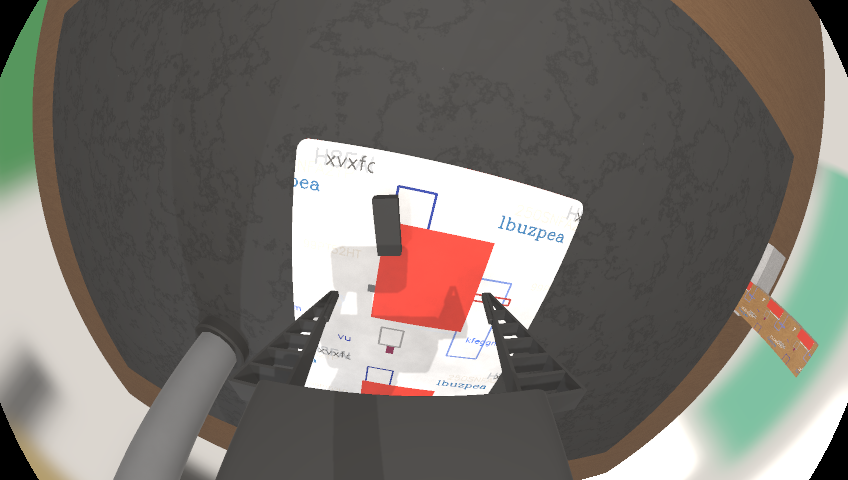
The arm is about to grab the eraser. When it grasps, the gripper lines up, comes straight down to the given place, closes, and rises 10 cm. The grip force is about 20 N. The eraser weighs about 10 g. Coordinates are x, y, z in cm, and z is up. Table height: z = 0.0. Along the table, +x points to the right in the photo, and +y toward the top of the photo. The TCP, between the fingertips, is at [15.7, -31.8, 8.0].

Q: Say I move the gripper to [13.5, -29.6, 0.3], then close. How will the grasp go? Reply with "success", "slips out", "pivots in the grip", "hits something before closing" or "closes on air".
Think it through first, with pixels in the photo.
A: Open fingertips: [335, 222] and [443, 222]
Their height above the table: 0.3 cm
Way in: clear.
The fingers overlap it by 0.8 cm from their tips.
Width at the pads: 2.0 cm
Once gripped, the pads press on it head-on.
Weight: about 10 g
Center of mass: [387, 225], 0.3 cm horizontally from the middle of where it's gripped
The pads can hold that.
Answer: success

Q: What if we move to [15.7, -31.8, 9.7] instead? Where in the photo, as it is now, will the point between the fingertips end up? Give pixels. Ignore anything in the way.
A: [408, 311]

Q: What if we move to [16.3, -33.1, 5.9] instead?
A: [419, 293]

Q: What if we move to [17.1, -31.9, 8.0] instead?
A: [430, 297]

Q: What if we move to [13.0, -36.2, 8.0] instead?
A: [375, 341]

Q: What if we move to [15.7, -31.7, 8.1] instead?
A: [409, 295]

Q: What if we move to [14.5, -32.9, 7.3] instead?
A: [392, 301]

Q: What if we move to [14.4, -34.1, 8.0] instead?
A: [392, 321]

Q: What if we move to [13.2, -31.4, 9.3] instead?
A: [368, 302]
